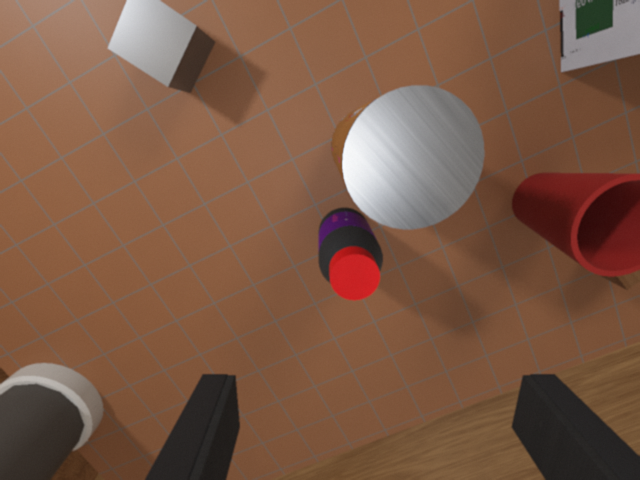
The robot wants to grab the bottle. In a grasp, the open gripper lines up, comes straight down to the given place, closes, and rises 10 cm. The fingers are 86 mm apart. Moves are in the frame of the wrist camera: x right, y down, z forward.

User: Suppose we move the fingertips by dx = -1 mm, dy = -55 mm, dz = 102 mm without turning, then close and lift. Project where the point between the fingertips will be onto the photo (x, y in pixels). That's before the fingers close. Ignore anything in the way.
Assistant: [346, 232]

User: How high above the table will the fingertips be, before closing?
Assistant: 66 mm

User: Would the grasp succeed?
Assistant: No
